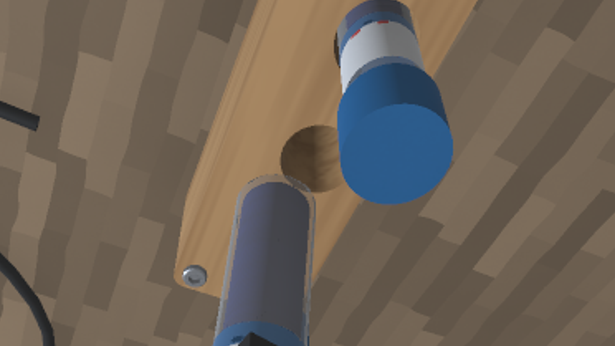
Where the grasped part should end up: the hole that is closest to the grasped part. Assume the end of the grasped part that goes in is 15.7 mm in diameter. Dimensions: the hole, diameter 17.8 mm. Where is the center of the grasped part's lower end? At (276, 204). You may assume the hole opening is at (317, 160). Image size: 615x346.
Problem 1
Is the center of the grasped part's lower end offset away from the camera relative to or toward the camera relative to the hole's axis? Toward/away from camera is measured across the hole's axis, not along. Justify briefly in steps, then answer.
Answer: Tip at (276, 204), hole at (317, 160)
Gap along the axis ≈ 32.8 mm
Pushed straight in, it lands at (278, 119)
Its miss has a component of 42.9 px toward the camera
Scale that way ≈ 3.99 px/mm
Offset = 42.9 / 3.99 = 10.8 mm
Answer: Toward

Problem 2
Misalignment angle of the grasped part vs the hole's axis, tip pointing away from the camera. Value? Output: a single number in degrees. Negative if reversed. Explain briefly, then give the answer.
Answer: Tip at (276, 204)
30 mm back along its center line: (263, 317)
If it were straight, that would be at (274, 308)
The difference has a component of 9.6 px away from the camera
At about 4.32 px/mm, that's 9.6 / 4.32 = 2.2 mm
Its tail end leans asin(2.2 / 30) = 4° that way, so its tip points toward the camera
Answer: -4

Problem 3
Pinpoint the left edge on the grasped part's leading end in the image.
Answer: (241, 204)

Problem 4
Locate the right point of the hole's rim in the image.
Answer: (355, 158)

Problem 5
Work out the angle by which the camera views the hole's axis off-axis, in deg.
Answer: 31°
